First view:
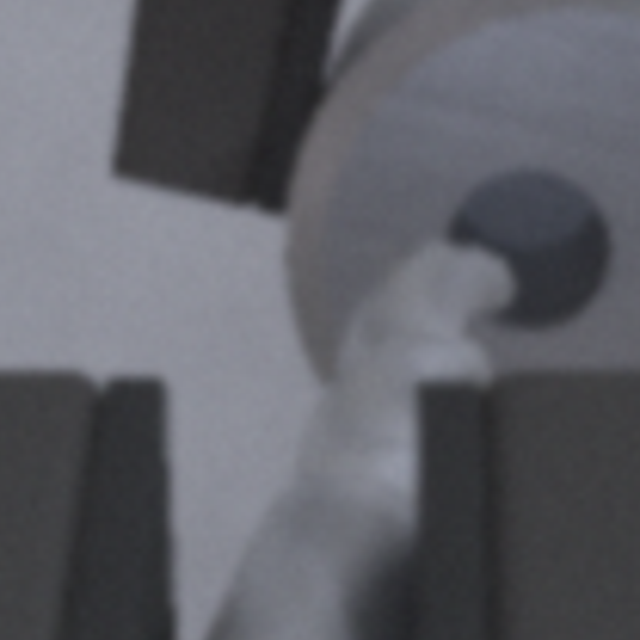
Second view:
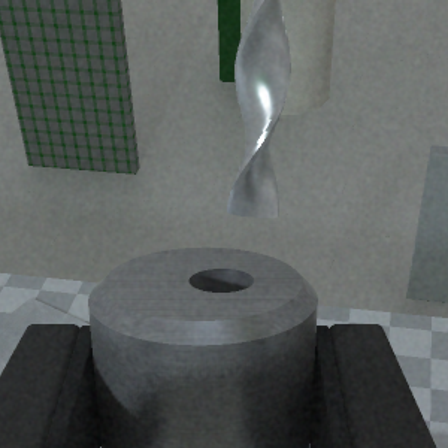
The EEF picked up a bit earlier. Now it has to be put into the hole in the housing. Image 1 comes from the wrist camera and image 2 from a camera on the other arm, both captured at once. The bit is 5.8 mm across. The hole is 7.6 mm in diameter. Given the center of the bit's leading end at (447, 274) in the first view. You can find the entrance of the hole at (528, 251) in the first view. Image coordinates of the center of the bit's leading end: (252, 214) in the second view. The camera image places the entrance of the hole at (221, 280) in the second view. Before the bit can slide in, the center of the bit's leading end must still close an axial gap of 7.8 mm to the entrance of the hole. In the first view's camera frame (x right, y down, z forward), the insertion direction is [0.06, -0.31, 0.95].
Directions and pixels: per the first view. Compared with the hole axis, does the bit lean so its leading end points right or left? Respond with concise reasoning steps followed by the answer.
Leading end at (447, 274)
30 mm back along its center line: (378, 463)
If it were straight, that would be at (428, 461)
The difference has a component of 50.5 px left
At about 28.84 px/mm, that's 50.5 / 28.84 = 1.8 mm
Its rear end leans asin(1.8 / 30) = 3° that way, so its leading end points right
Answer: Right
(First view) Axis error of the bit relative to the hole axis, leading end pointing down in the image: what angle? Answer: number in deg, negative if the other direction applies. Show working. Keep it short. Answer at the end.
Leading end at (447, 274)
30 mm back along its center line: (378, 463)
If it were straight, that would be at (428, 461)
The difference has a component of 3.6 px down in the image
At about 27.81 px/mm, that's 3.6 / 27.81 = 0.1 mm
Its rear end leans asin(0.1 / 30) = 0° that way
Answer: 0
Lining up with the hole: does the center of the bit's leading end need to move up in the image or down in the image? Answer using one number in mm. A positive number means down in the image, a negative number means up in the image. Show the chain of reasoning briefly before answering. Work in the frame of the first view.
Leading end at (447, 274), hole at (528, 251)
Gap along the axis ≈ 7.8 mm
Pushed straight in, it lands at (451, 238)
Its miss has a component of 12.7 px up in the image
Scale that way ≈ 21.69 px/mm
Offset = 12.7 / 21.69 = 0.6 mm
Answer: 0.6
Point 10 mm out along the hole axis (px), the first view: (528, 300)
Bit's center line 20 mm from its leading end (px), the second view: (266, 18)
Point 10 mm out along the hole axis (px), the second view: (221, 194)
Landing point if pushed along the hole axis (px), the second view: (252, 279)
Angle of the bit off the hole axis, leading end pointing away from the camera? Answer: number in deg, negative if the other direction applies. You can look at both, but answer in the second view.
-1
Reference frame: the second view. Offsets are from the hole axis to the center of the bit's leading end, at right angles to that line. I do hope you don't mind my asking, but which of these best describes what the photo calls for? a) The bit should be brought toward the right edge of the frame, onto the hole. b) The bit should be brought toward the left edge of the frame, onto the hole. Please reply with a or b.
b
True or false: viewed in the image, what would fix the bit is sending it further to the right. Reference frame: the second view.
False
